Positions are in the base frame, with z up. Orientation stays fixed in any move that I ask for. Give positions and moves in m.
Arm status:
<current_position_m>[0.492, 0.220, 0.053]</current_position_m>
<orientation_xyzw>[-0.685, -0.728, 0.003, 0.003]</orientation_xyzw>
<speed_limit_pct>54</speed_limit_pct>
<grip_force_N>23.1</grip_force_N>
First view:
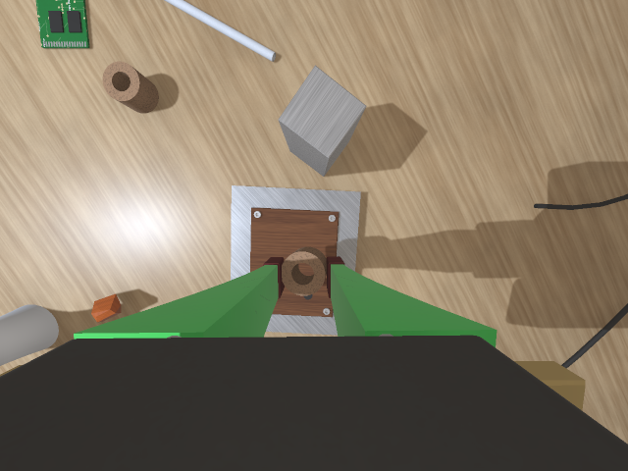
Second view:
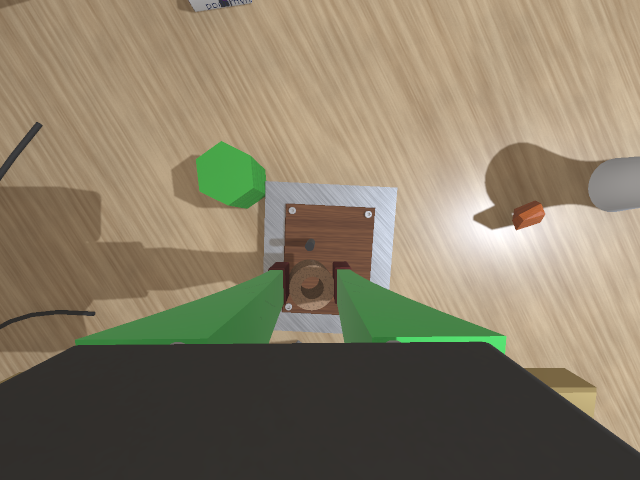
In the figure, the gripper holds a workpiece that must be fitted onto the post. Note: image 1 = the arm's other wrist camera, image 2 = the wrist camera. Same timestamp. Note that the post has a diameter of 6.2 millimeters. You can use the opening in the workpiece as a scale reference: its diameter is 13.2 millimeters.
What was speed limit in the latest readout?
54%
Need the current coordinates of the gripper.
[0.492, 0.220, 0.053]
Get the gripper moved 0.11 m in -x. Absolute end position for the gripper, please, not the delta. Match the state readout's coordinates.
[0.382, 0.220, 0.053]
